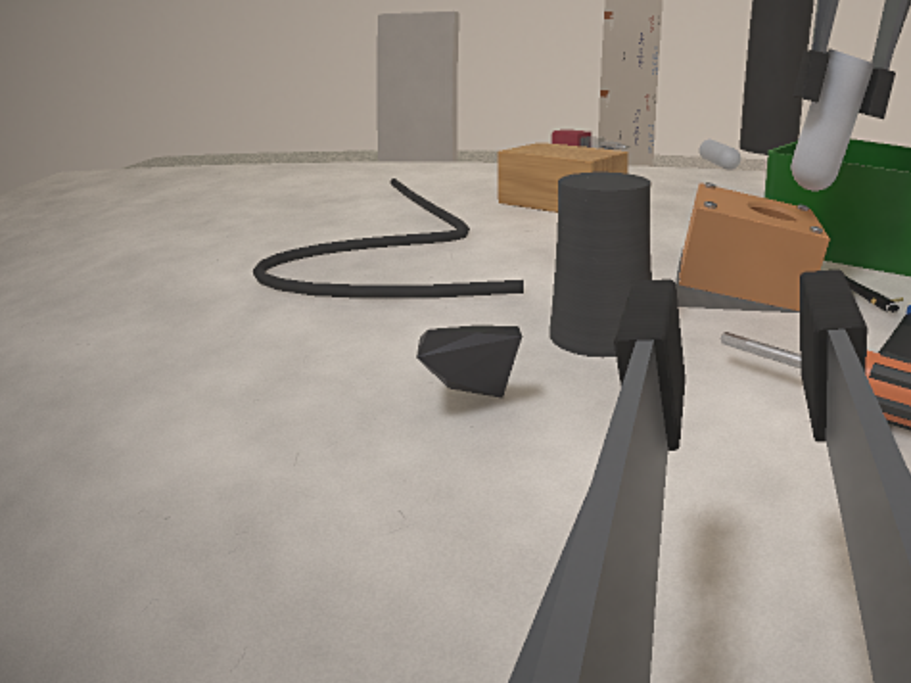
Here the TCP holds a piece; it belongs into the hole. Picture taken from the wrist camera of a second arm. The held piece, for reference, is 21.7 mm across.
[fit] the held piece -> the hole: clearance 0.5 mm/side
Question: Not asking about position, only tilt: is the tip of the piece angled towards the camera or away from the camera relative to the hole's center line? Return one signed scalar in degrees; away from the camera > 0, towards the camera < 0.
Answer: 2
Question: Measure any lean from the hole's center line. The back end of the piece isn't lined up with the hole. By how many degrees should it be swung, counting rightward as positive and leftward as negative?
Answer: -3°
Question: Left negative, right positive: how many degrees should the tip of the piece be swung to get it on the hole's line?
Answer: 3°
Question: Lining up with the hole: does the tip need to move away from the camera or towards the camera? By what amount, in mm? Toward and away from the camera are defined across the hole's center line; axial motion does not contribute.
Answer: Can't tell exactly from this view: somewhere between 5.0 mm towards and 13.0 mm away. A closer look or another angle would help.
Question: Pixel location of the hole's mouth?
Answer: (774, 211)
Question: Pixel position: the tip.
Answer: (807, 188)
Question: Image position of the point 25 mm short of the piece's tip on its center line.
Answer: (824, 137)
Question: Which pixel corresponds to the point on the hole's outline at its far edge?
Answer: (776, 206)
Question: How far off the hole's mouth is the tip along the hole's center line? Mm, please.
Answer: 13.8 mm
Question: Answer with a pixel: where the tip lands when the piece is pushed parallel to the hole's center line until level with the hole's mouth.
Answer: (799, 217)
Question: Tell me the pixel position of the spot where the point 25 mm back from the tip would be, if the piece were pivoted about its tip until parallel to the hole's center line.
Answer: (822, 136)
